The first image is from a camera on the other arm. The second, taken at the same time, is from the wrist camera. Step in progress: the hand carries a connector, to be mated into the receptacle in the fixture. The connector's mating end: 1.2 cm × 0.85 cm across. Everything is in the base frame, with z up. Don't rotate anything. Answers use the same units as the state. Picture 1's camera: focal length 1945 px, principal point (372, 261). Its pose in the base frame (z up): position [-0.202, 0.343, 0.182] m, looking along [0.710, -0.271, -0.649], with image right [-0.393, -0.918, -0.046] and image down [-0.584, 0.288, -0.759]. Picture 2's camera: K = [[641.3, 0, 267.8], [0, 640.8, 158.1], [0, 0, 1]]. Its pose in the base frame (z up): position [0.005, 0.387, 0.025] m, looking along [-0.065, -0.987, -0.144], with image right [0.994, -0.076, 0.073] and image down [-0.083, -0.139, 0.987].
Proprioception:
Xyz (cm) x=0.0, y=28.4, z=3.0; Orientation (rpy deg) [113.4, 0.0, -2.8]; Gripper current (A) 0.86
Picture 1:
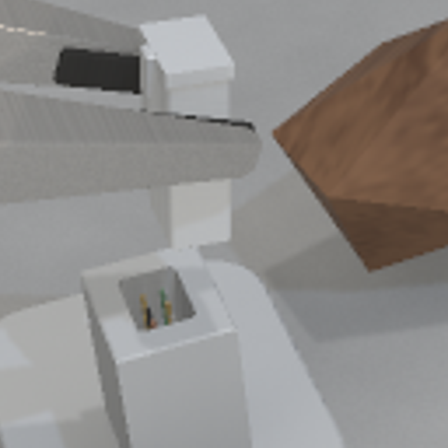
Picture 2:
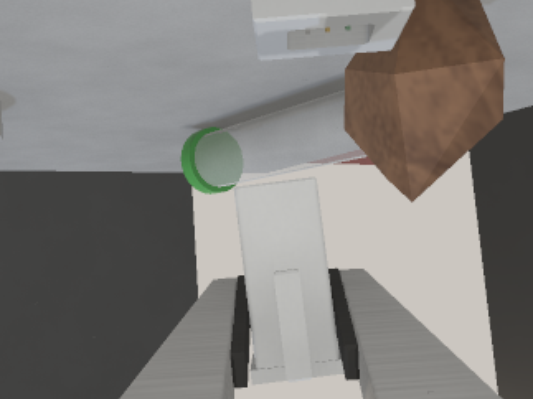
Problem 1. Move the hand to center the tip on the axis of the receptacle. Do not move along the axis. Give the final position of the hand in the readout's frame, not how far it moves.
x=1.0, y=28.8, z=3.0

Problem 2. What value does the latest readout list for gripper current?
0.86 A
